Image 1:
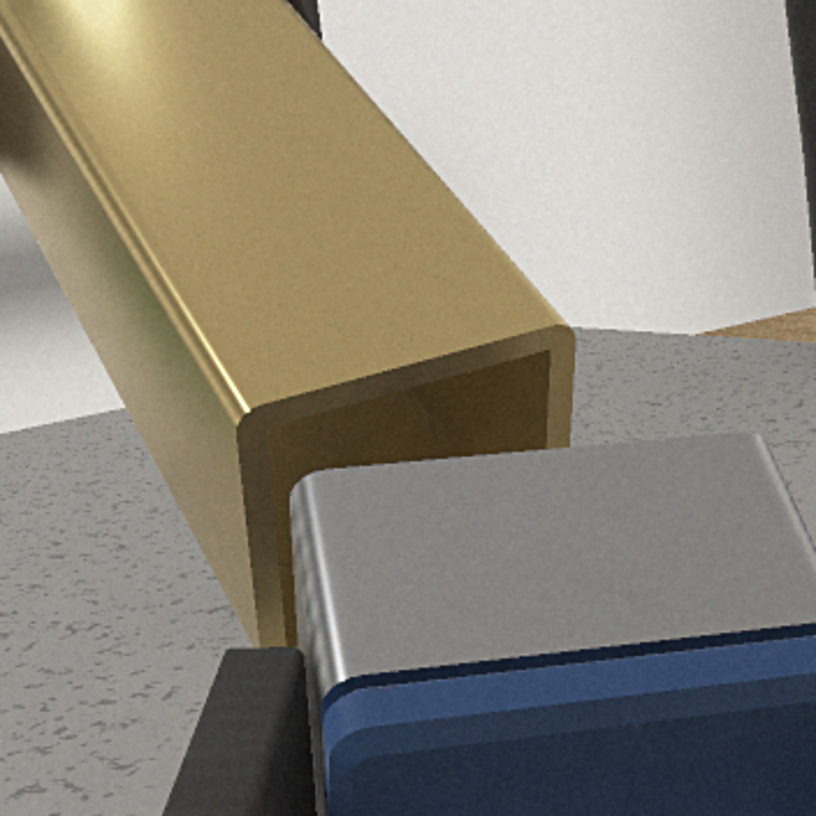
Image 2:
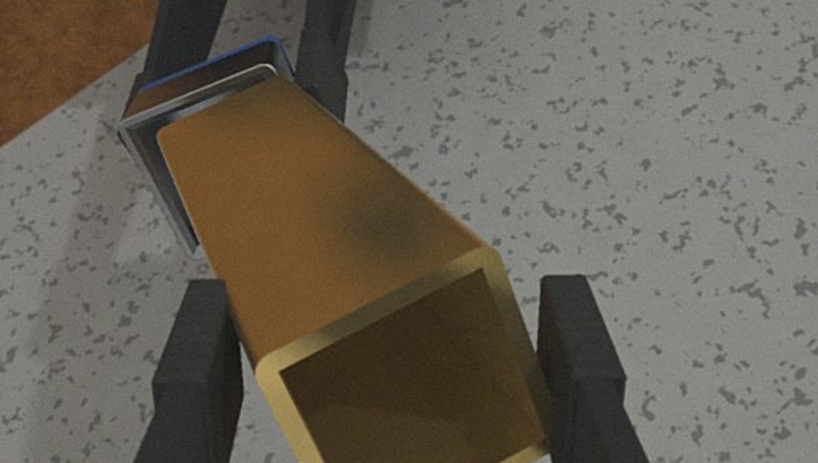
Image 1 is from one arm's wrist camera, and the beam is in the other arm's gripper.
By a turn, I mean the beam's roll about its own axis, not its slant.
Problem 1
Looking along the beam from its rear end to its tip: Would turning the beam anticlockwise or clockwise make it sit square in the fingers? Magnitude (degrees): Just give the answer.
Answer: clockwise, 20.7 deg
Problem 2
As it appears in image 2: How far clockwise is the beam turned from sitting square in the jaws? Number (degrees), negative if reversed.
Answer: -20.7
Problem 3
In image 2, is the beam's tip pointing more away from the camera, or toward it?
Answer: away
